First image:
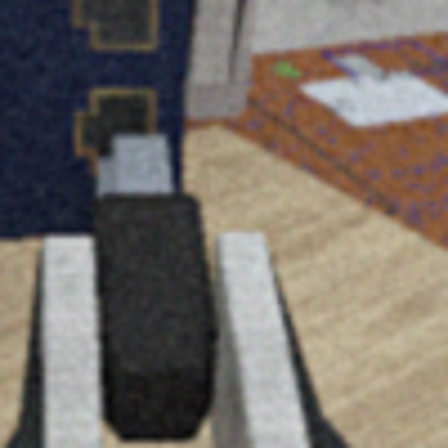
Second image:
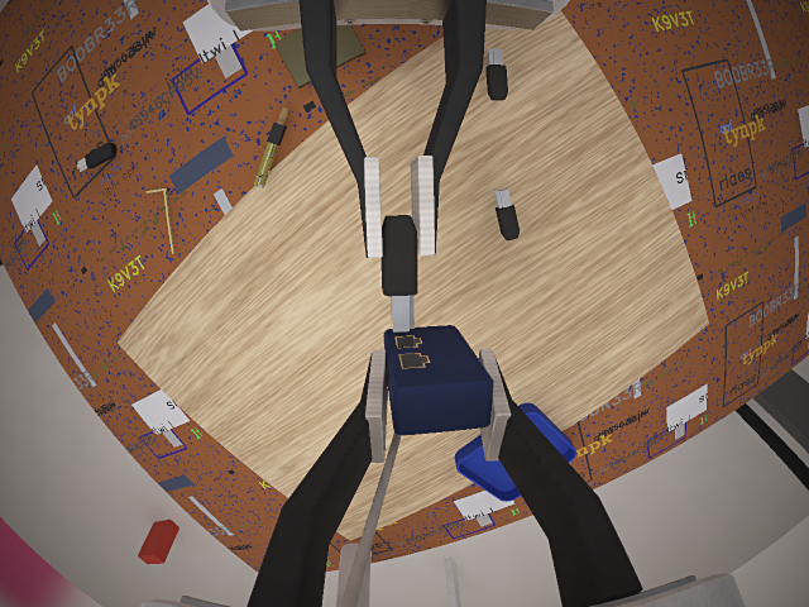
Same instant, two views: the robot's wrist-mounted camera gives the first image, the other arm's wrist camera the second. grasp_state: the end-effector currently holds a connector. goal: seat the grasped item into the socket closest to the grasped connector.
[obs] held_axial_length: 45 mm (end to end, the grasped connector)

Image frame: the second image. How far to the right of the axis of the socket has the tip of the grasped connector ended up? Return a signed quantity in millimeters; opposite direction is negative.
-2
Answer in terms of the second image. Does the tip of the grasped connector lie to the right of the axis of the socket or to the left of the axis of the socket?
Left
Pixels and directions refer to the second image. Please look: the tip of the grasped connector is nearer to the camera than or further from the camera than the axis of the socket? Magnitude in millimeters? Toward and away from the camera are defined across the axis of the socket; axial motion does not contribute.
3 mm further
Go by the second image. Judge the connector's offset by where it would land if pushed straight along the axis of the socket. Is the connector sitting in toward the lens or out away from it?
out
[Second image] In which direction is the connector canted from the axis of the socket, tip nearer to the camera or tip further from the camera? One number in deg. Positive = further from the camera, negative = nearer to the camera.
0
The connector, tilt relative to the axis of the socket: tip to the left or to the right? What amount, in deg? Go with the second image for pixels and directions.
1° left
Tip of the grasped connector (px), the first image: (139,173)
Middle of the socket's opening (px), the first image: (123,132)
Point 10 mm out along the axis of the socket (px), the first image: (126,174)
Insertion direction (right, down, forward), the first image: [-0.01, -0.53, 0.85]
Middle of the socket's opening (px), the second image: (406,341)
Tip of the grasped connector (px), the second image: (400,327)
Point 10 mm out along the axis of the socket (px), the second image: (405,318)
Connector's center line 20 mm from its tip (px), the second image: (399,279)
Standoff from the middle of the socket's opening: 5 mm
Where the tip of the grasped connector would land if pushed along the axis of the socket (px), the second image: (400,339)
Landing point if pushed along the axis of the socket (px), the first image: (137,151)
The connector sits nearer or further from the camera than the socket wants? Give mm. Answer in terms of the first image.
Further, 3 mm.
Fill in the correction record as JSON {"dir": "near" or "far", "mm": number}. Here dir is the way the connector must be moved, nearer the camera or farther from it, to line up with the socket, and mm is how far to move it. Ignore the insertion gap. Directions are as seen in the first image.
{"dir": "near", "mm": 3}
